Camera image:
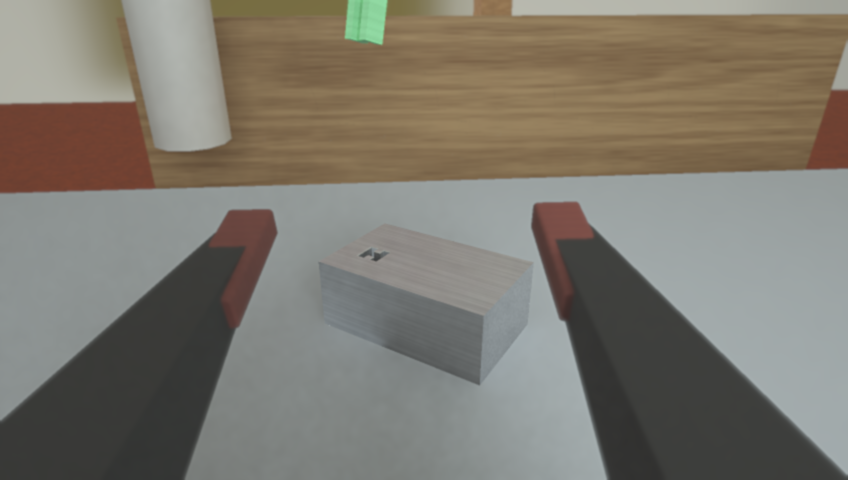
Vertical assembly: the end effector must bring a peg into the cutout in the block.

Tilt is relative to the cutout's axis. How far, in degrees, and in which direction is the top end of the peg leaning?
9° to the right
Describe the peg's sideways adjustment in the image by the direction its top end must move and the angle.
Left, 9°
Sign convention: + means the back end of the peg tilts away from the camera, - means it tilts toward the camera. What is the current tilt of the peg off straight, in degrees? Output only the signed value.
+11
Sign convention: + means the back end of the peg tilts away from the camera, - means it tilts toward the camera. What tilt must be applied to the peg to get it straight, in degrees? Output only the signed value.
-11
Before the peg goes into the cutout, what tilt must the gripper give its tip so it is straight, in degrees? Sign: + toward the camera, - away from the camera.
-11°
